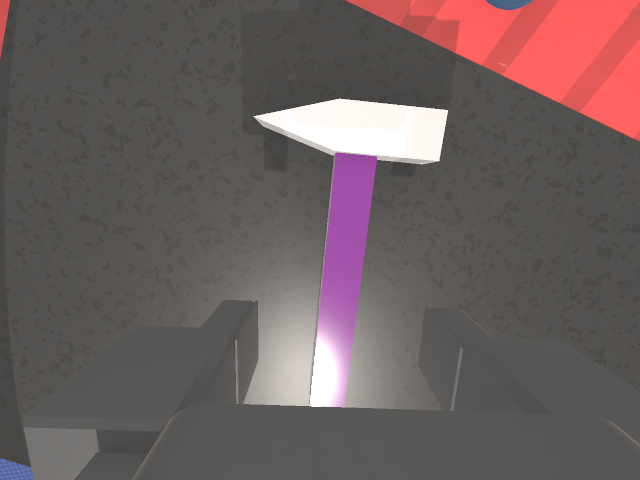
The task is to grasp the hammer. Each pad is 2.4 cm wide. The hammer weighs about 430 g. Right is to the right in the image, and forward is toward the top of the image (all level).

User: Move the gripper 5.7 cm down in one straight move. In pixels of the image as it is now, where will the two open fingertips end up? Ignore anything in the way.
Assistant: [279, 279] and [385, 283]

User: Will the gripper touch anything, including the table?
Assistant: No
